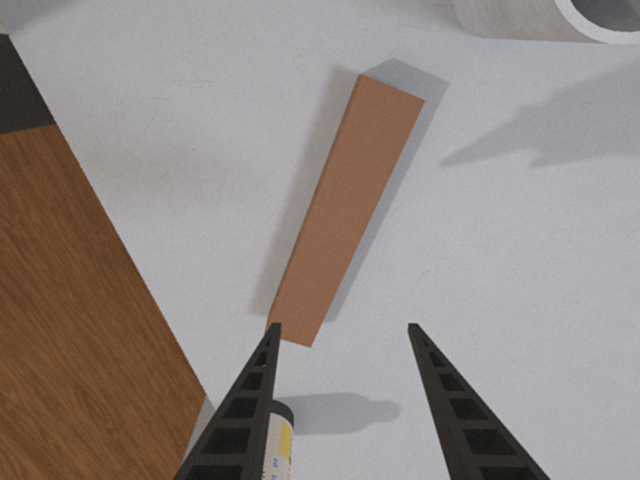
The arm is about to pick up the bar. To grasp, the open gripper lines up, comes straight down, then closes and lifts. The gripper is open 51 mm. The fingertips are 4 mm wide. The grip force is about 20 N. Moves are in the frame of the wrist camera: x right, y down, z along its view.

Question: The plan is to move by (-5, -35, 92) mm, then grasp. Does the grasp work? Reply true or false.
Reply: false

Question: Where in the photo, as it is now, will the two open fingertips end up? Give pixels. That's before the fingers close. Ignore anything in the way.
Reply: (289, 239) and (365, 239)

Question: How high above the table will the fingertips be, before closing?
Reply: 29 mm

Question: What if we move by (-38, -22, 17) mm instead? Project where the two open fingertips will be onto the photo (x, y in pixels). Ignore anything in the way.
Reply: (202, 267) and (314, 267)

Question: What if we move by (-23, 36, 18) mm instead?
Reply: (235, 395) and (347, 396)

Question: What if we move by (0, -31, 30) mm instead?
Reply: (288, 247) and (392, 247)

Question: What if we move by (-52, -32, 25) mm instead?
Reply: (178, 247) and (285, 247)

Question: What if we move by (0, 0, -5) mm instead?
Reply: (280, 329) and (411, 330)

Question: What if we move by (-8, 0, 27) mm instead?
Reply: (270, 312) and (376, 313)

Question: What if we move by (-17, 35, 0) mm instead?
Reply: (239, 412) and (365, 413)
